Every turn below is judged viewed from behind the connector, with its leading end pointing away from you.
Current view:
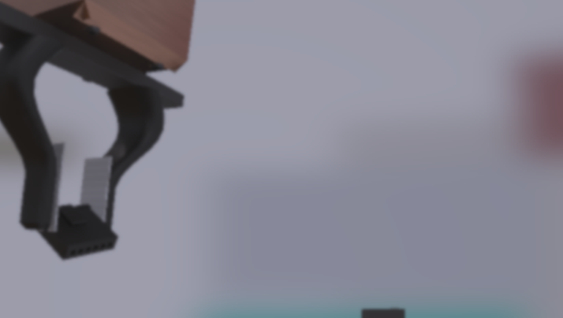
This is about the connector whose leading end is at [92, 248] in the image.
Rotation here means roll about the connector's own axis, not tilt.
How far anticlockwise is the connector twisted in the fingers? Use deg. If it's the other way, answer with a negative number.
-17
